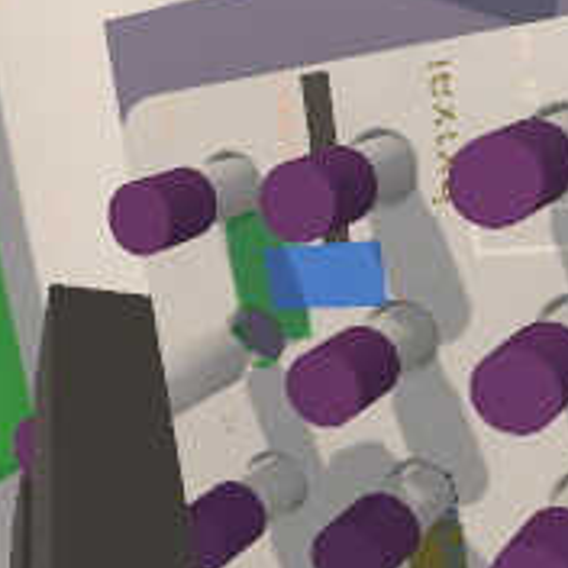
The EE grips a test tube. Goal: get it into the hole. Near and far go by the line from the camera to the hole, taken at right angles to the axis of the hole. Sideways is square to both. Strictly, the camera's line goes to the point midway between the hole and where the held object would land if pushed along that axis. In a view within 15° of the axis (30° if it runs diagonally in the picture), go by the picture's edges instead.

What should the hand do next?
It's lined up and straight, so guide it straight in.
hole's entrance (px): [253, 340]
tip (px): [224, 355]
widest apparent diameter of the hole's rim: 61 px
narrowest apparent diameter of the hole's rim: 51 px
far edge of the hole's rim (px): [231, 352]
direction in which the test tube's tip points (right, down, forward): [0.63, -0.32, 0.71]
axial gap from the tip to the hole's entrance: 7.8 mm
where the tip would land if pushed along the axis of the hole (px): [252, 340]
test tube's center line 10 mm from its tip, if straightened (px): [187, 376]
